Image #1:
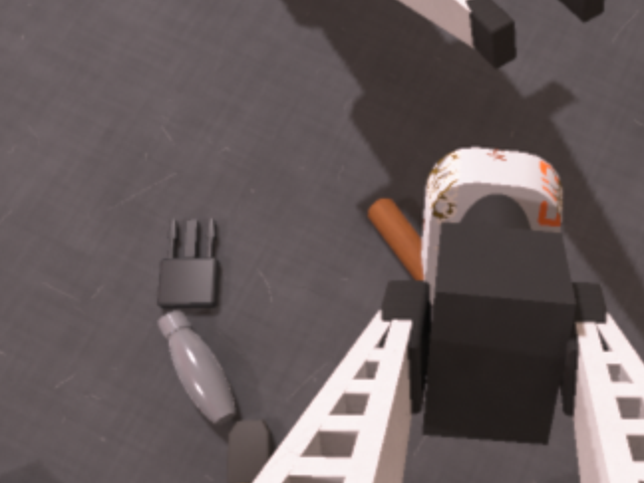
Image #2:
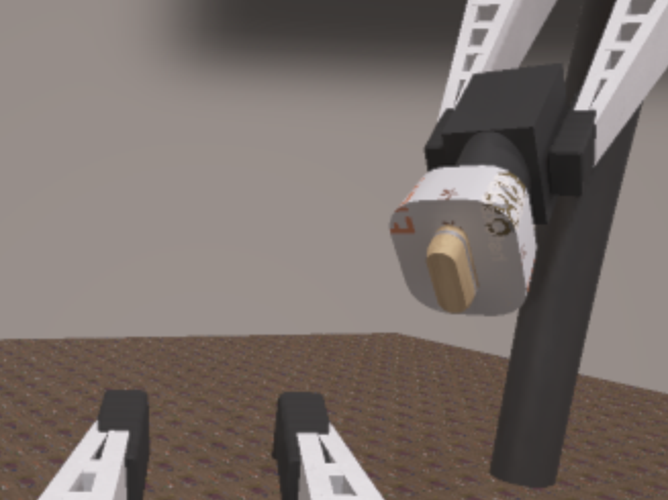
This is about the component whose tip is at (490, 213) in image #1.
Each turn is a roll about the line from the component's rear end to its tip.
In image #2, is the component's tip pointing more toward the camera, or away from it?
toward

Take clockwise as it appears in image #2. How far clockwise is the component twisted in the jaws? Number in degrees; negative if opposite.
-6.0
